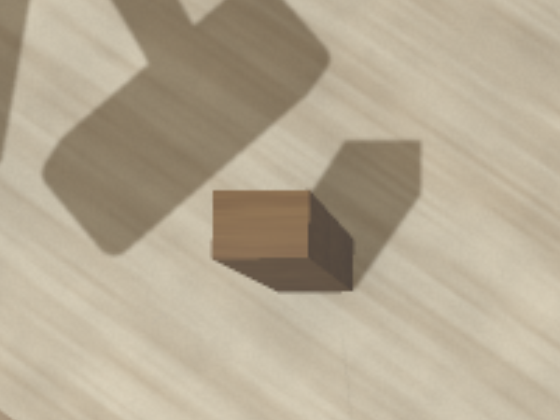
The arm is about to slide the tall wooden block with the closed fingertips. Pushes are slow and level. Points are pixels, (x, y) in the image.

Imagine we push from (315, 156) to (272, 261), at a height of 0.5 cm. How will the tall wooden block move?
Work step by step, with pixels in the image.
In the image, it goes mostly down.
The center of mass is at (292, 247). Projected to the push's height, it's at (313, 263).
The push's line passes left of the center of mass.
Pushing down, left of the center of mass, turns it counterclockwise.
Answer: It slides, and turns counterclockwise by about 35° (seen from above).
